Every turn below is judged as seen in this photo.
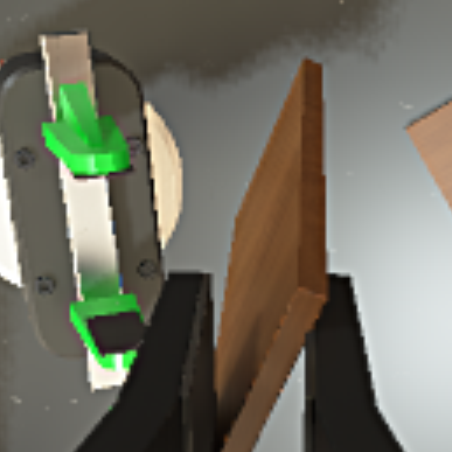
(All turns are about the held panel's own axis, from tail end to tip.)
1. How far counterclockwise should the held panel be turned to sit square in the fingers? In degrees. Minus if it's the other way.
22.3

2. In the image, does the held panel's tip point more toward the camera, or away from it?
Away

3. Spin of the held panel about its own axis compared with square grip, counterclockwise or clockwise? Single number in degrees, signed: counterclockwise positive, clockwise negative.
-22.3
